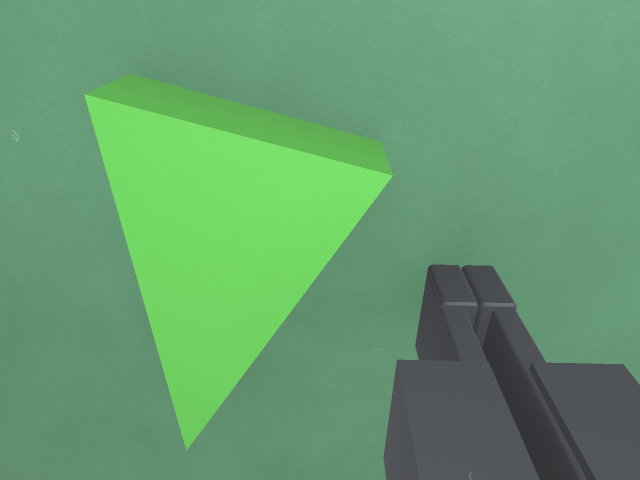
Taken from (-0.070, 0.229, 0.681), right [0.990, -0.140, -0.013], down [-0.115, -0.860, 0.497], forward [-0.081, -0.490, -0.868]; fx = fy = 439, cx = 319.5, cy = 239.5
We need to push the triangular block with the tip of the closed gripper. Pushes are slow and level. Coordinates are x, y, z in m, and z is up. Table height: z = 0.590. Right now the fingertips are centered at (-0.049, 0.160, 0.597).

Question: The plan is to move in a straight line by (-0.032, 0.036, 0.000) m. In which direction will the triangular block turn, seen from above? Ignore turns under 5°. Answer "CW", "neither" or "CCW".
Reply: CCW

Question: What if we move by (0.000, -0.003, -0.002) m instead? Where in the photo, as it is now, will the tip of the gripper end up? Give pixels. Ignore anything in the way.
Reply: (450, 313)

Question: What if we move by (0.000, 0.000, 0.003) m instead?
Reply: (455, 316)
